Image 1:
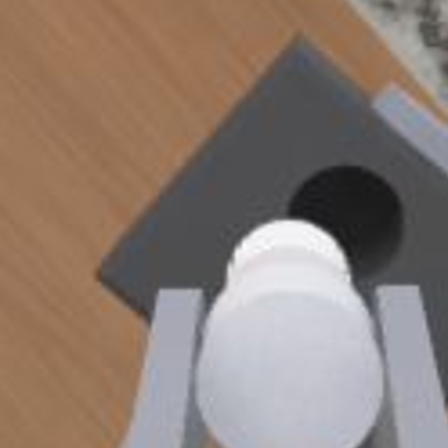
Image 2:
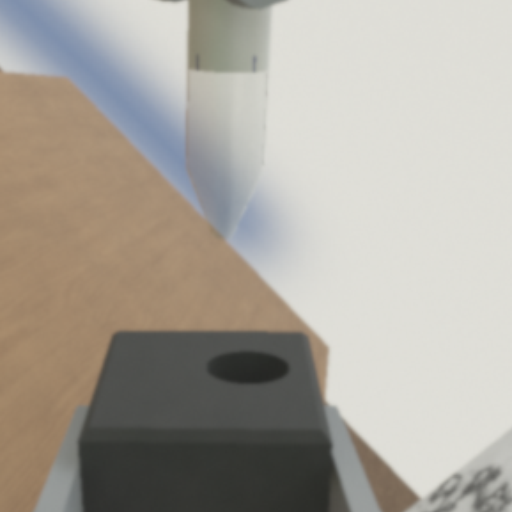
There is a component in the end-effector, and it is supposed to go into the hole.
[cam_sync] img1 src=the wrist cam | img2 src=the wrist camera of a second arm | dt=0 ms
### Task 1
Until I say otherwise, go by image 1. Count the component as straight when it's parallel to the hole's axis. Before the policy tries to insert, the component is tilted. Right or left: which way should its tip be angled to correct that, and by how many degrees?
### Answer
Right, 1.9 degrees
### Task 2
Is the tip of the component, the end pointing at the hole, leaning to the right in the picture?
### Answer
No
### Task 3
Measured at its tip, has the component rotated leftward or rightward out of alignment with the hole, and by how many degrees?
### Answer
Leftward, 1.9°
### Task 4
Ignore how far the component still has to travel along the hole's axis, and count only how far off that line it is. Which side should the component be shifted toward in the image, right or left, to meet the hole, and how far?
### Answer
Right, 5.7 mm
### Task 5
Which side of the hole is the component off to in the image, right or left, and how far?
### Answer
Left, 5.7 mm
